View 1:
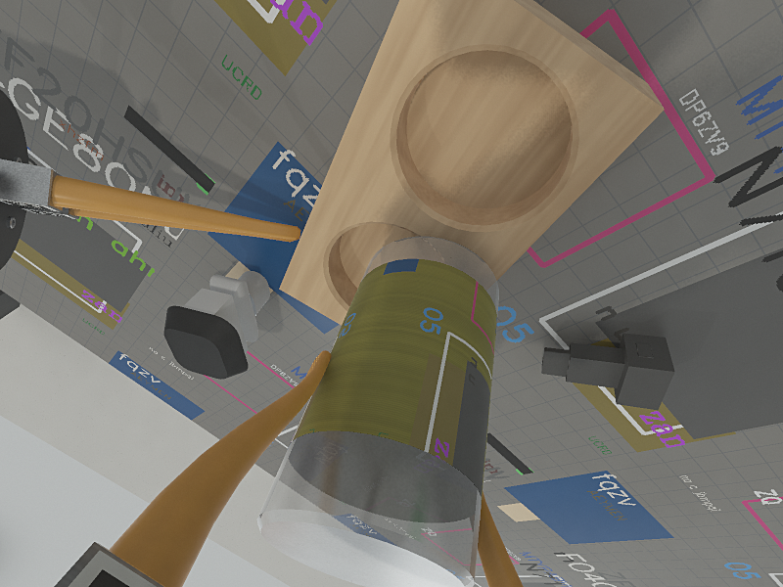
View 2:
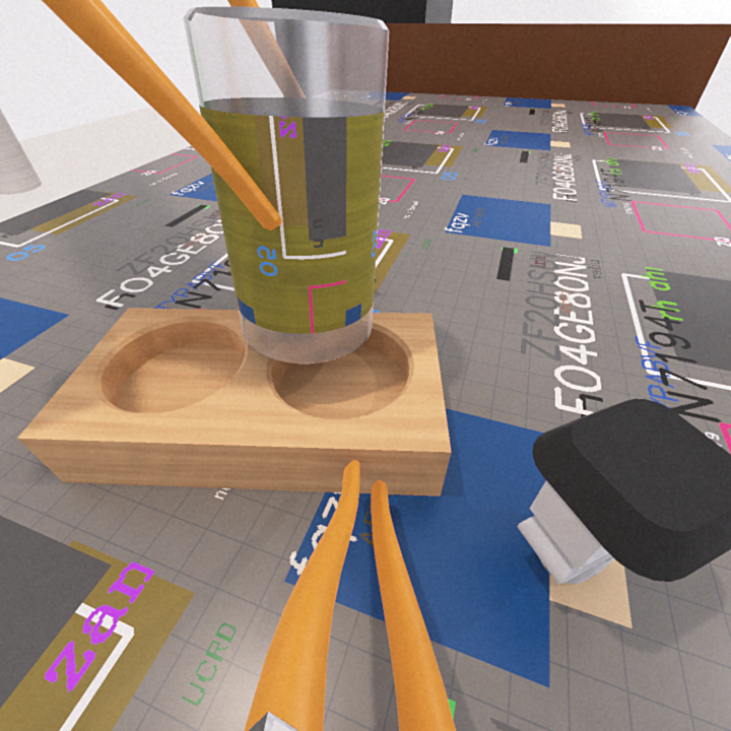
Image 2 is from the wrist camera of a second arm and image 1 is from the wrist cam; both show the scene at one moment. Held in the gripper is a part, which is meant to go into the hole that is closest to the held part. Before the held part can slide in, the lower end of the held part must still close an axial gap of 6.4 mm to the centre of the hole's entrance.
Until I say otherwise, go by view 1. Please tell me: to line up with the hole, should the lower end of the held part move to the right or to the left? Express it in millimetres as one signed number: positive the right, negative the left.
-20

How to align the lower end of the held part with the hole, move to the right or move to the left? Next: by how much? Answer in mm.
20 mm left

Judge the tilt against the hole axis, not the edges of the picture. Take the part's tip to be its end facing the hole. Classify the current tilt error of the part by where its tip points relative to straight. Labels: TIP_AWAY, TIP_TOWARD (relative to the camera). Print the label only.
TIP_TOWARD

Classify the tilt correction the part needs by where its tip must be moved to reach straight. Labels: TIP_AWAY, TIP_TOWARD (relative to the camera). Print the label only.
TIP_AWAY

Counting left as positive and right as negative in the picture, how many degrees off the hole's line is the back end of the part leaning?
-4°

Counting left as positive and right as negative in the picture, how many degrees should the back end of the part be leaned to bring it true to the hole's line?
4°

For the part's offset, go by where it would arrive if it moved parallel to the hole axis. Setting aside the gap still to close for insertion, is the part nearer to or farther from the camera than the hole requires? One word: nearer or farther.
nearer

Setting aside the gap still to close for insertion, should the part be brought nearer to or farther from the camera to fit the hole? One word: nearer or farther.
farther

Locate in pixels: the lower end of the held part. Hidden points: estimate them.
[430, 288]

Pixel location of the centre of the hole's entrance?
[386, 282]

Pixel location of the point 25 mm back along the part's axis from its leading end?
[420, 329]

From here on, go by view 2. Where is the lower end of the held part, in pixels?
[308, 327]

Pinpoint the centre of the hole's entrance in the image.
[340, 362]

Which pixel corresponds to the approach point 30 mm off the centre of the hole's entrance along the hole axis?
[336, 307]

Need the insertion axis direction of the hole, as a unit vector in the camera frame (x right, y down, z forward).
[0.01, 0.73, 0.68]

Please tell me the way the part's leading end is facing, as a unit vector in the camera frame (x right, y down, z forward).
[-0.04, 0.78, 0.62]

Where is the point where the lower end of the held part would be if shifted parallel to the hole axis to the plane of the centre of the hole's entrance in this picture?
[310, 337]

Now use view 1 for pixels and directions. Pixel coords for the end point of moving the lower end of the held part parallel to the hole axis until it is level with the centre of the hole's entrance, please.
[433, 280]

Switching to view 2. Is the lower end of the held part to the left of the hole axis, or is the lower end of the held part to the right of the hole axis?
left
